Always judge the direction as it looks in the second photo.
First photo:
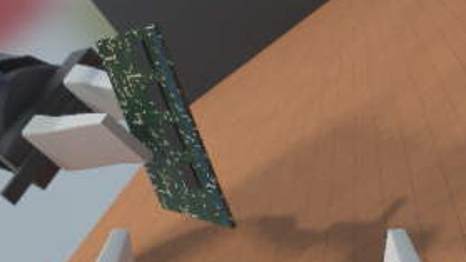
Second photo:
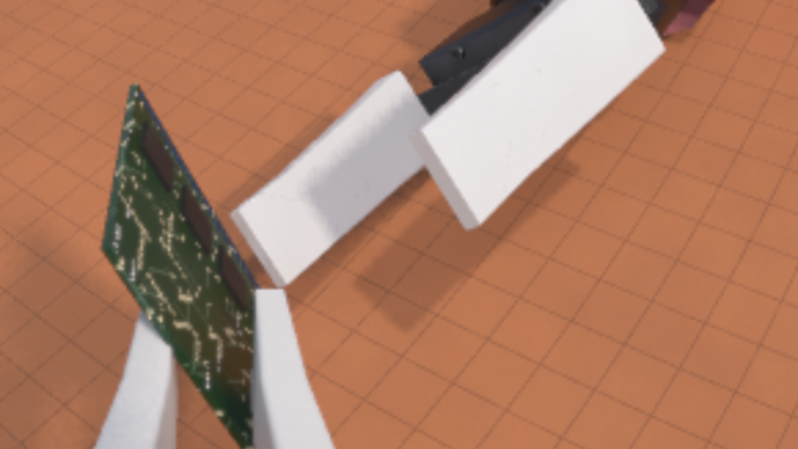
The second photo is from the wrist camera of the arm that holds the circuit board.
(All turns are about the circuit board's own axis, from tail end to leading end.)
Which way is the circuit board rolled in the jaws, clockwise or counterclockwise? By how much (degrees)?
Counterclockwise, 27 degrees
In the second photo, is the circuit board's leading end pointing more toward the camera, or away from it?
Away
